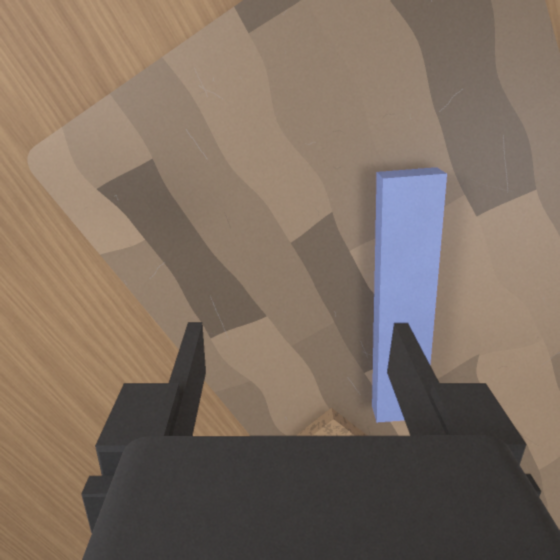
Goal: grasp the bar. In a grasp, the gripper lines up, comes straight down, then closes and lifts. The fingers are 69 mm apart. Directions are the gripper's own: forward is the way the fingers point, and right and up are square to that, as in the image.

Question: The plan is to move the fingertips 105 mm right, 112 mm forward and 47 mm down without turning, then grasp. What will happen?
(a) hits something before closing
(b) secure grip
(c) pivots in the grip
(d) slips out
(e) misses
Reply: a

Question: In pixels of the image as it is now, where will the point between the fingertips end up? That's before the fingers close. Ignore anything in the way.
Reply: (448, 308)

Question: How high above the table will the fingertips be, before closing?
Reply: 7 mm
